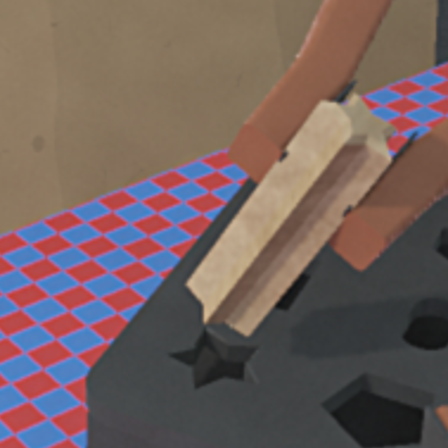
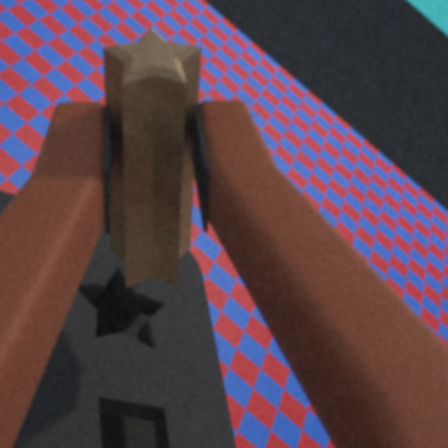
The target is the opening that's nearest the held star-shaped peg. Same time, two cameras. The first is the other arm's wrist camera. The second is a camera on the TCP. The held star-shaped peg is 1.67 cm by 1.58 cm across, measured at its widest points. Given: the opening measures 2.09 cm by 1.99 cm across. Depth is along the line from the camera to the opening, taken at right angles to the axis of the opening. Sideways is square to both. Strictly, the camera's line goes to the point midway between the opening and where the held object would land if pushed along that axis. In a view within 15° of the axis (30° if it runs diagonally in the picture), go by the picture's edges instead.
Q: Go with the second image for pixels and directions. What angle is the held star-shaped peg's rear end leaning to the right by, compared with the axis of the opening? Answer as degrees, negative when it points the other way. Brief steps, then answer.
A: Tip at (150, 262)
50 mm back along its center line: (152, 71)
If it were straight, that would be at (276, 84)
The difference has a component of 105.4 px to the left
At about 5.76 px/mm, that's 105.4 / 5.76 = 18.3 mm
Its rear end leans asin(18.3 / 50) = 21° that way, so its tip points to the right
Answer: -21
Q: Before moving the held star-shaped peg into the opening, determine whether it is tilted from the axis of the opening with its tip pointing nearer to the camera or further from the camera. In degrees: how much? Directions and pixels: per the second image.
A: 16° further
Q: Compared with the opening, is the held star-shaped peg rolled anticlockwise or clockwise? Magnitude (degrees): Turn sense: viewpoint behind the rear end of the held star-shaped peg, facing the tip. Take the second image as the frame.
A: 4° clockwise
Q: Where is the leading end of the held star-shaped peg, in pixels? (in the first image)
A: (220, 307)
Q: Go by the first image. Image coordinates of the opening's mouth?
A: (217, 358)
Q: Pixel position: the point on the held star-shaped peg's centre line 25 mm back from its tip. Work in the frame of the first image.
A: (282, 228)
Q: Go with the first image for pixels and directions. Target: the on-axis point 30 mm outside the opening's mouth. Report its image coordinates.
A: (228, 239)
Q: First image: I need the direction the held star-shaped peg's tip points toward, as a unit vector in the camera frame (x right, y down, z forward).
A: [-0.45, 0.54, 0.71]
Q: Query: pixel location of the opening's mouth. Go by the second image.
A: (122, 307)
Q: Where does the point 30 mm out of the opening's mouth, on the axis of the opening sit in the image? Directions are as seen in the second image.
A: (187, 214)
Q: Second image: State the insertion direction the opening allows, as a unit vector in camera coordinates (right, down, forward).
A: [-0.48, 0.71, 0.52]
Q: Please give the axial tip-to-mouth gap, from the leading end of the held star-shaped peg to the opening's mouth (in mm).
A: 13.9
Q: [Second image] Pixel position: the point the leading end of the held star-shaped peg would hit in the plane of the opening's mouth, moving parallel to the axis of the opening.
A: (121, 303)
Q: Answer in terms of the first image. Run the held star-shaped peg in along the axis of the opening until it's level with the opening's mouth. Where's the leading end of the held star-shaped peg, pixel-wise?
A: (215, 361)
